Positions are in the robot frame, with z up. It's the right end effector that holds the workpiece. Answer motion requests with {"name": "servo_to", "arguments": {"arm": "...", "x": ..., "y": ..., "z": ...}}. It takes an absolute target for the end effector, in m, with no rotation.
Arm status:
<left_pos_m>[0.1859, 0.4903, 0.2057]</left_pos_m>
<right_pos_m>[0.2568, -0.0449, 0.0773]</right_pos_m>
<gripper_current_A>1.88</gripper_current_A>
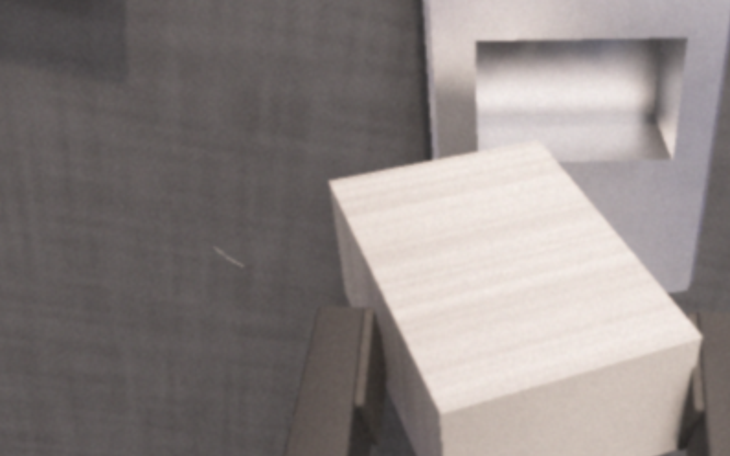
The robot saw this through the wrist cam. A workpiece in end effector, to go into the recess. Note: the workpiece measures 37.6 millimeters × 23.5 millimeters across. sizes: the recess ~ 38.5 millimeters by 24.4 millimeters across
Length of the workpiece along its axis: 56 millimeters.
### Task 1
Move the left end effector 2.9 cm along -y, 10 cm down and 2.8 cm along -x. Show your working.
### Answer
Now at [0.1859, 0.4903, 0.2057]
Move by [-0.0280, -0.0290, -0.1000]
x: 0.1859 - 0.0280 = 0.1579
y: 0.4903 - 0.0290 = 0.4613
z: 0.2057 - 0.1000 = 0.1057
Final answer: {"name": "servo_to", "arguments": {"arm": "left", "x": 0.1579, "y": 0.4613, "z": 0.1057}}

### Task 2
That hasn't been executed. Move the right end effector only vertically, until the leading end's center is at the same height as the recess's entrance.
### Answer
{"name": "servo_to", "arguments": {"arm": "right", "x": 0.2568, "y": -0.0449, "z": 0.0596}}
